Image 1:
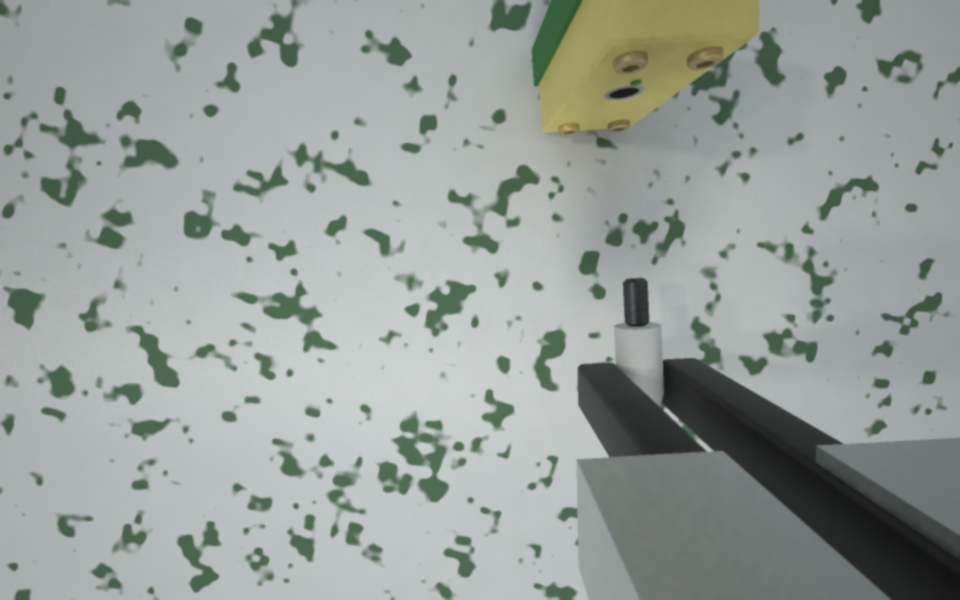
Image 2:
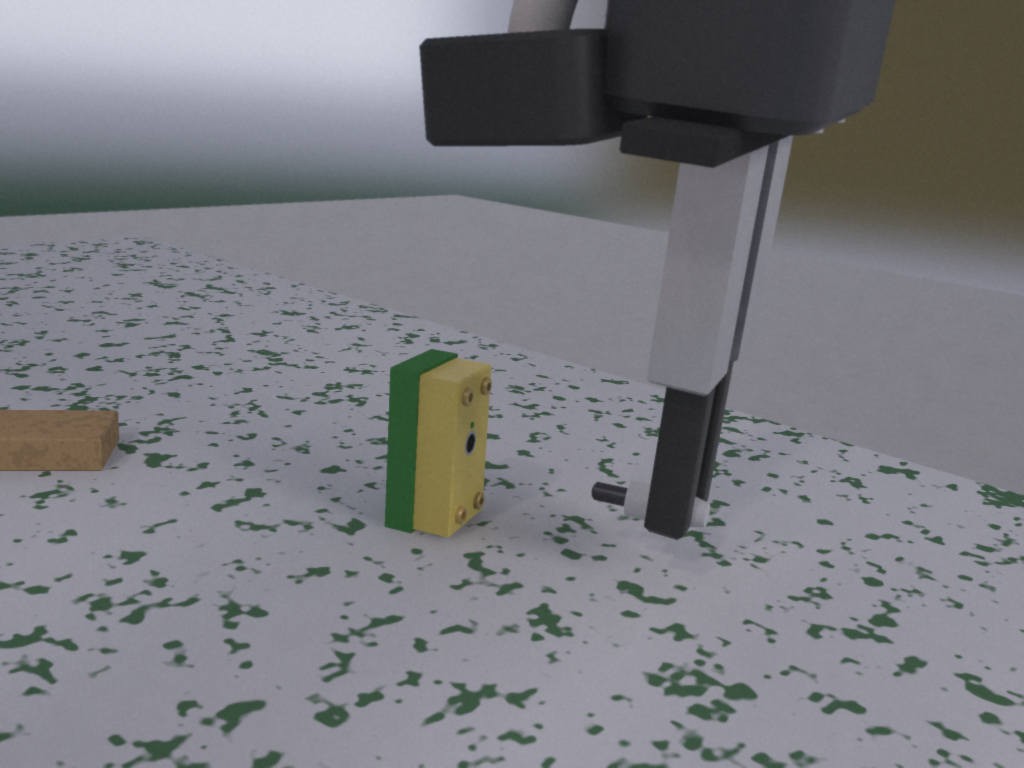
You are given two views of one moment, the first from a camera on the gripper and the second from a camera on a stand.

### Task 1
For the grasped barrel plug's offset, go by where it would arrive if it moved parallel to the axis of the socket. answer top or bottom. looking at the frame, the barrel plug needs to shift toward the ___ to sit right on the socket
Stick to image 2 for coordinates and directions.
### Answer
top
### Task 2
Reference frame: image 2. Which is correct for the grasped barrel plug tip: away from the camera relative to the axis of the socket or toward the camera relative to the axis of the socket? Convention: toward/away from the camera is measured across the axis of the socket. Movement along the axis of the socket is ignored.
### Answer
Away
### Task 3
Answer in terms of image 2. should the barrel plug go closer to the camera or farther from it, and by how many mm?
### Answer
closer to the camera, 6.7 mm
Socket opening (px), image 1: [623, 92]
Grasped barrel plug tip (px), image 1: [634, 278]
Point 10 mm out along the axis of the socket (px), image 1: [626, 143]
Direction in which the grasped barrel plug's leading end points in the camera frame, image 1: [-0.08, -0.99, -0.10]
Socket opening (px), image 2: [470, 443]
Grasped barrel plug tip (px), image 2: [593, 490]
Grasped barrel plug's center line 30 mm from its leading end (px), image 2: [694, 512]
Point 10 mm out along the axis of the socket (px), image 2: [501, 449]
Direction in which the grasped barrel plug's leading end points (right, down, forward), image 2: [-0.92, -0.17, 0.36]
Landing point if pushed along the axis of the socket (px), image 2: [474, 463]
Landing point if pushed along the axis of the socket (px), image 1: [627, 105]
